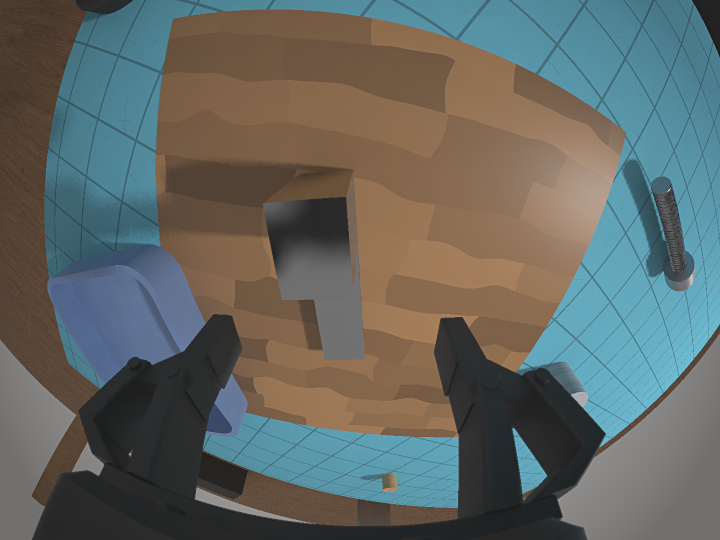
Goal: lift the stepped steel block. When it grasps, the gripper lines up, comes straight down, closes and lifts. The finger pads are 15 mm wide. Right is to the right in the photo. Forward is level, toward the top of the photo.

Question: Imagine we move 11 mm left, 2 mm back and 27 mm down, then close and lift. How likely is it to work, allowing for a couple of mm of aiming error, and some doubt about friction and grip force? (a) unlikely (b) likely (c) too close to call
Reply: c

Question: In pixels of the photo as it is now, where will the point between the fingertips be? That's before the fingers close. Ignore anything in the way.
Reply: [313, 296]

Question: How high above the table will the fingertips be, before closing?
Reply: 63 mm

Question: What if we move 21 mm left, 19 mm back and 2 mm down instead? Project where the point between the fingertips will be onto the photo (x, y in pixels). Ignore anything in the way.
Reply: [282, 367]

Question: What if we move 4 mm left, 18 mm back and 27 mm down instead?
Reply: [331, 325]
